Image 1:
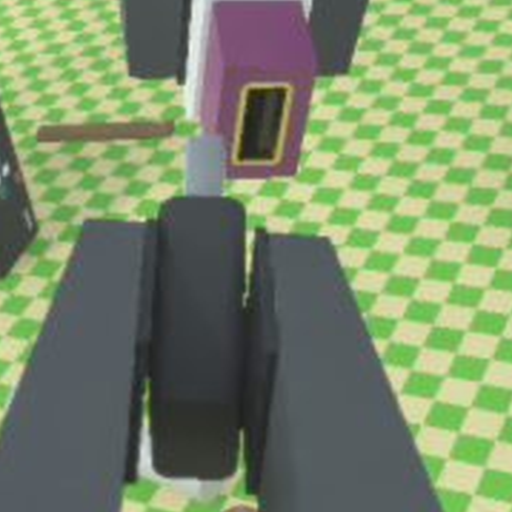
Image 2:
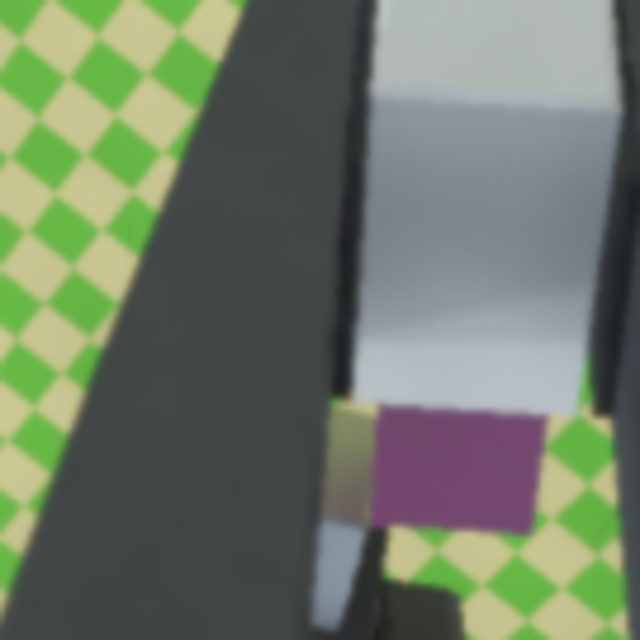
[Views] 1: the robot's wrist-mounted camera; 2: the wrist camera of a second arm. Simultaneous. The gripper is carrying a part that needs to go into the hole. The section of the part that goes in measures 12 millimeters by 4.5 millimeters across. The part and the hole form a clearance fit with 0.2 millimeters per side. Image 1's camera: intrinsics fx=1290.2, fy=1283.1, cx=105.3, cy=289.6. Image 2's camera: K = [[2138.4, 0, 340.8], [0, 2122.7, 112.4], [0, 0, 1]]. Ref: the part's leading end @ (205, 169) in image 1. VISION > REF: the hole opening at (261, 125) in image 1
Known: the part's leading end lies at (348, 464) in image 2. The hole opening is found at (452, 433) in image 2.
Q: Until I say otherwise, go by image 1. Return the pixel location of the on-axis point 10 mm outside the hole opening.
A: (272, 181)
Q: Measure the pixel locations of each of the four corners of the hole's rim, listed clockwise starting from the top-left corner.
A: (247, 87), (287, 86), (274, 160), (236, 161)
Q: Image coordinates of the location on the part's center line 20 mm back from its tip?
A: (200, 291)
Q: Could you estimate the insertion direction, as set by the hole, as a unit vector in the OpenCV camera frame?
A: [-0.06, -0.76, 0.65]
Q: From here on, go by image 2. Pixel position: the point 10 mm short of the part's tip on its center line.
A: (325, 551)
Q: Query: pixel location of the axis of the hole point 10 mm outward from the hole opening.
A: (443, 525)
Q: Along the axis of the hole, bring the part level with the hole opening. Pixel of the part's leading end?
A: (351, 409)
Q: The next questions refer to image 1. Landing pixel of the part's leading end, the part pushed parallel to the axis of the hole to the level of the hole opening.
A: (200, 136)
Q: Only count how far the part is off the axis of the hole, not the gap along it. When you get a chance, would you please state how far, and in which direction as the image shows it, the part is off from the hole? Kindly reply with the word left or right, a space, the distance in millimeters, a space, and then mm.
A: left 7.7 mm
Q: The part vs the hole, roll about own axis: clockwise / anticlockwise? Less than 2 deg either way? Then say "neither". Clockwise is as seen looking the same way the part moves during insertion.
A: Anticlockwise
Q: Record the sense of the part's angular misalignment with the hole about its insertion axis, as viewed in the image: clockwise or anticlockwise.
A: anticlockwise
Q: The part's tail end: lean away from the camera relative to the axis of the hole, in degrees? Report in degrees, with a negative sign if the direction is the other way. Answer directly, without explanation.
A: -2
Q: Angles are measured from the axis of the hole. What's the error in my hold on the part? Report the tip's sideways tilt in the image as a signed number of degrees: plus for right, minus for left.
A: 8°
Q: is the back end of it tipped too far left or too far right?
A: left
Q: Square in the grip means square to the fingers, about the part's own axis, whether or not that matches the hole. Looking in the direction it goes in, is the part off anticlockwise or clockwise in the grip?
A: anticlockwise
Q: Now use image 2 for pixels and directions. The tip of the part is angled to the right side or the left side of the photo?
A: It is angled to the right side.
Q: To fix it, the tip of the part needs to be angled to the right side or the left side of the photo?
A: It needs to be angled to the left side.
